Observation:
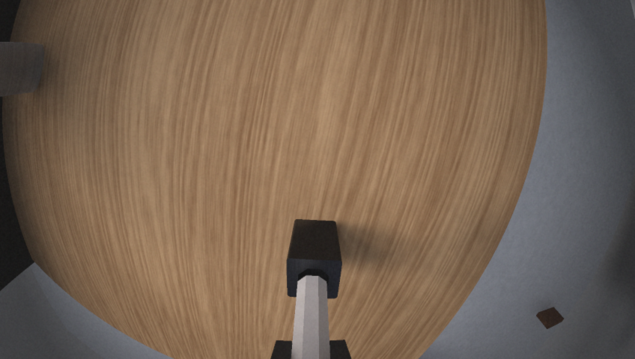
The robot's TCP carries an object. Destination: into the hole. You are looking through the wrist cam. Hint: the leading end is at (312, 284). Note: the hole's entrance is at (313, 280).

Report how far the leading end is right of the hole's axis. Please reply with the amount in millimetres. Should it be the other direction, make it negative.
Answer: -1

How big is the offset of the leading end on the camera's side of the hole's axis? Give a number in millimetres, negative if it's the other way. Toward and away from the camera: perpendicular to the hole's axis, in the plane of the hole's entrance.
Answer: -1

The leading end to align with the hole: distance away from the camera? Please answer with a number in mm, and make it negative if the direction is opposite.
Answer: -1

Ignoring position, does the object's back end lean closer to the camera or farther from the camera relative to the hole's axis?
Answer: farther

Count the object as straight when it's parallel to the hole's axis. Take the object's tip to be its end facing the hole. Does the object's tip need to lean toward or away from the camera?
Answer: It needs to lean away from the camera.

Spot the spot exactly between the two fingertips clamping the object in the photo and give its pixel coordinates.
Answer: (310, 349)

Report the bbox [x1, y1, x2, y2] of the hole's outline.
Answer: [297, 268, 329, 291]

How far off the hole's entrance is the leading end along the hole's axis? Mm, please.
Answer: 3 mm

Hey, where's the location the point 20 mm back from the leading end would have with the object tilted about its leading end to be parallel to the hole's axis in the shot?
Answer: (311, 310)

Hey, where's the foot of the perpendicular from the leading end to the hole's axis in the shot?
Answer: (313, 284)

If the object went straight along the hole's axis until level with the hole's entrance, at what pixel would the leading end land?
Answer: (312, 281)
